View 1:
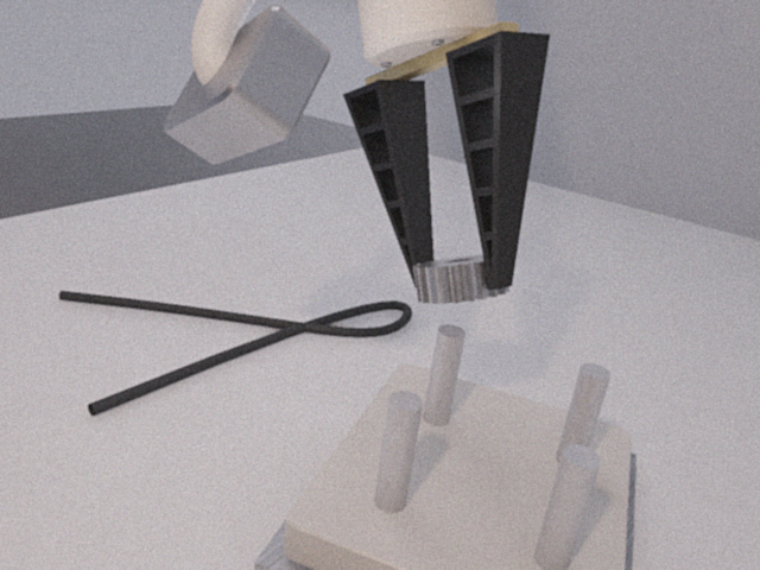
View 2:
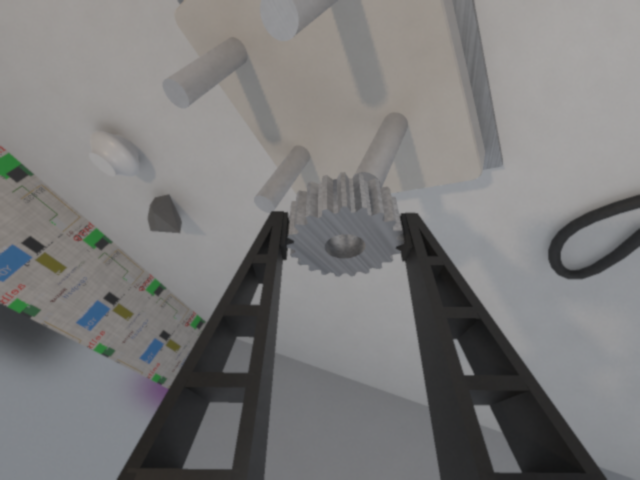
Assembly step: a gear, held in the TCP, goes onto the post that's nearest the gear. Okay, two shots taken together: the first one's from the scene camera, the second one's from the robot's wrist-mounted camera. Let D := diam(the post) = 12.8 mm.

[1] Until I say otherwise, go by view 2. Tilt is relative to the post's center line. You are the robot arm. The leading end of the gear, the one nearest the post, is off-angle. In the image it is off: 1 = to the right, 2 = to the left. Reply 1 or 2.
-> 2

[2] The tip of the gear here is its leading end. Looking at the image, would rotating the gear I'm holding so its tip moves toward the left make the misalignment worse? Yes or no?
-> Yes

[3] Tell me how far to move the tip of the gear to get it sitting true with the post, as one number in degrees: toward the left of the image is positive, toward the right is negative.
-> -21.7°

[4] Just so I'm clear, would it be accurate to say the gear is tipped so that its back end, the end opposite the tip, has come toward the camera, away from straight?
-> Yes

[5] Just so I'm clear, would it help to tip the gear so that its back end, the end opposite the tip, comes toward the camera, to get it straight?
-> No

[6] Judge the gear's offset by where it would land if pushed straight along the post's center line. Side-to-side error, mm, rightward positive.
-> -3.0 mm

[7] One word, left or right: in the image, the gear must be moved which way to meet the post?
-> right

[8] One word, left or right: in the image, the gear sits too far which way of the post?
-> left
